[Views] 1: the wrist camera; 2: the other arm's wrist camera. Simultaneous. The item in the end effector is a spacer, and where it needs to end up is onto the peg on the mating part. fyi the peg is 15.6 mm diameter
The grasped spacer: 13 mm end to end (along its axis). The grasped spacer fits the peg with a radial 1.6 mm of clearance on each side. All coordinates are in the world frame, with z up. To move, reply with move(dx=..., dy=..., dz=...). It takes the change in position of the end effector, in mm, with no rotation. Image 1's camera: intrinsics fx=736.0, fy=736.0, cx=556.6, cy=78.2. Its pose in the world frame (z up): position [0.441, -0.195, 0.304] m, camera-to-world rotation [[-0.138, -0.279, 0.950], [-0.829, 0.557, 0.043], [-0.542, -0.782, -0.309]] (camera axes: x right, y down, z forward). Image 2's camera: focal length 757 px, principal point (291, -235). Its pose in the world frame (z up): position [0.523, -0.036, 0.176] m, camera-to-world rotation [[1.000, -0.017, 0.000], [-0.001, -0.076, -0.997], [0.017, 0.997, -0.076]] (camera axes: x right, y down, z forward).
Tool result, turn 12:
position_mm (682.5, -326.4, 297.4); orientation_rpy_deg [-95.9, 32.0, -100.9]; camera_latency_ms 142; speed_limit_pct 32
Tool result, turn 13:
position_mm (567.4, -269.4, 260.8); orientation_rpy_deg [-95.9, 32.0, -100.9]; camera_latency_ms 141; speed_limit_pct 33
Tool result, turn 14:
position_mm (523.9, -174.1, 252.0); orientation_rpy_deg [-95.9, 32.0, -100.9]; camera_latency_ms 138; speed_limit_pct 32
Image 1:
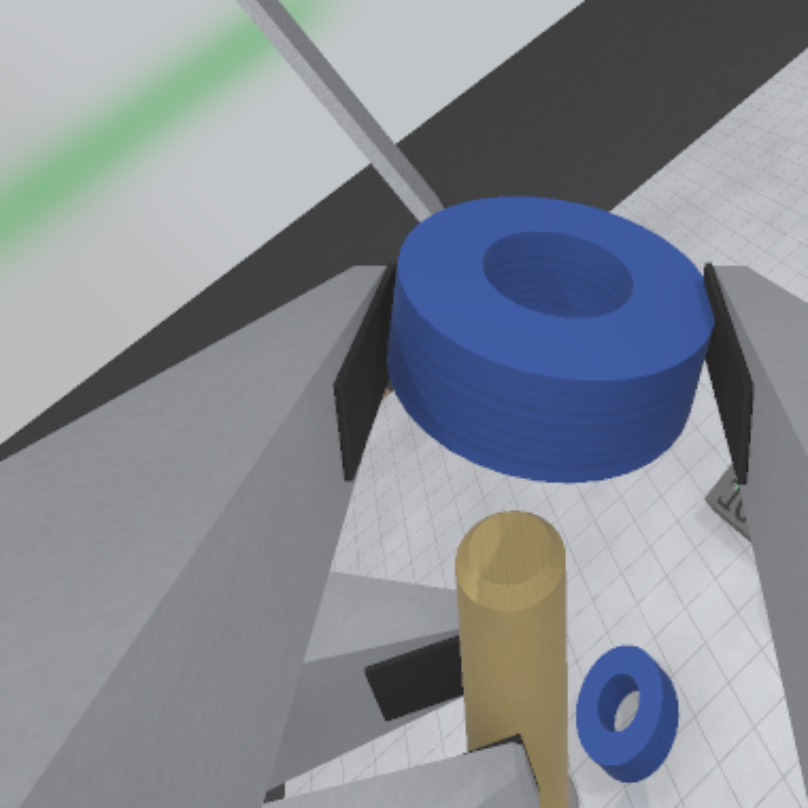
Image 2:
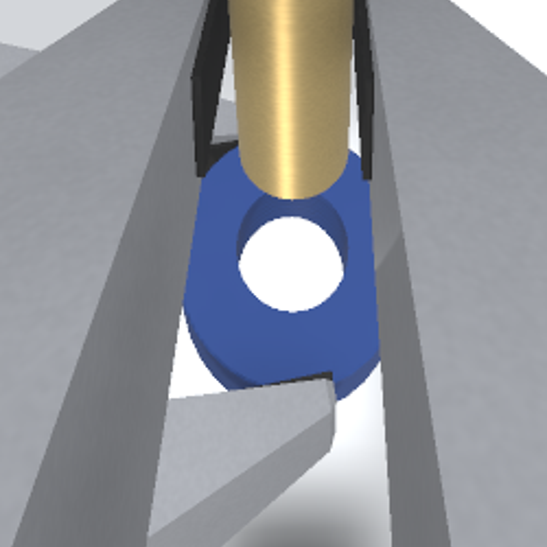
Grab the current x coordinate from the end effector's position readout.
523.9
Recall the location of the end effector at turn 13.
(567.4, -269.4, 260.8)
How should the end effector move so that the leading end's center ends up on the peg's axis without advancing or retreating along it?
move(dx=0.6, dy=4.1, dz=2.6)
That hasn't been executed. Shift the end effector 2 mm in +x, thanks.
move(dx=2.0, dy=0.0, dz=0.0)
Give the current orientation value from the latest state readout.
[-95.9, 32.0, -100.9]
